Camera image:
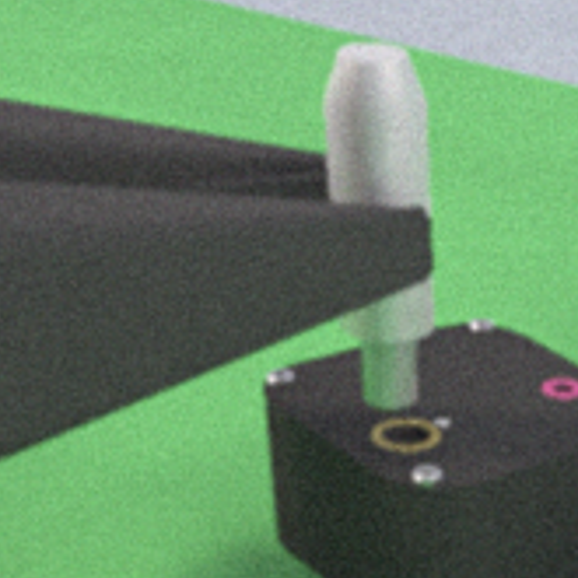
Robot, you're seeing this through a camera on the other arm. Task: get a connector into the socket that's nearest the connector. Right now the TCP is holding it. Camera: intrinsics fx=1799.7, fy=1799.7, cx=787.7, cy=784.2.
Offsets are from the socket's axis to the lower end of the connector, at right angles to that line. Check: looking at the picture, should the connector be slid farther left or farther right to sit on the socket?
Farther right
